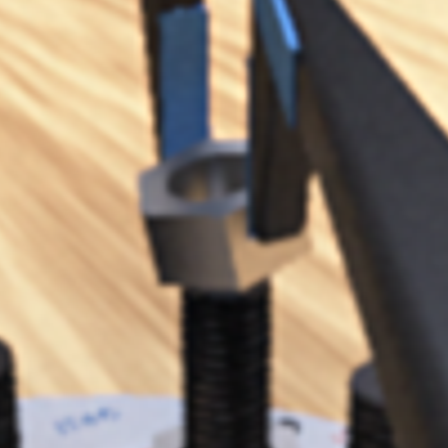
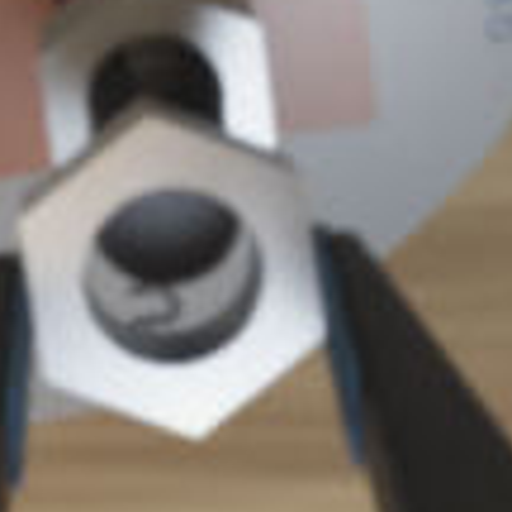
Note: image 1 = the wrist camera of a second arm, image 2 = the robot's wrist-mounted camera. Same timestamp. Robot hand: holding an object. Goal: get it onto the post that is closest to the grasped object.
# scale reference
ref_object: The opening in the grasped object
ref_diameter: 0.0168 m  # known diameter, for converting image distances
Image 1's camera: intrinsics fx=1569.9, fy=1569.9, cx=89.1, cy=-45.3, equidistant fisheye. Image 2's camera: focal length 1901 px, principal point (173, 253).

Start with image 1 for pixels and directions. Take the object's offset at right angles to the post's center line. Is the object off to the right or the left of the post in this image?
The right
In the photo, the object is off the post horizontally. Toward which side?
The right side
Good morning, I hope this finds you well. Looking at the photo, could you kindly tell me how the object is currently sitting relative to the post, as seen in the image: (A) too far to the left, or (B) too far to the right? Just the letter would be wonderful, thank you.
B
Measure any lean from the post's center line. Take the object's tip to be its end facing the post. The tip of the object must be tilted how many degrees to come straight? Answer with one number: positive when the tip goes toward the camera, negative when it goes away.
+4°
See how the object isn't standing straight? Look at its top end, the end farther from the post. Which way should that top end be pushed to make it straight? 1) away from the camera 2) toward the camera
1
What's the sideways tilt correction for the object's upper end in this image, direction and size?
Right, 11°
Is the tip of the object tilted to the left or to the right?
The tip is tilted to the right.
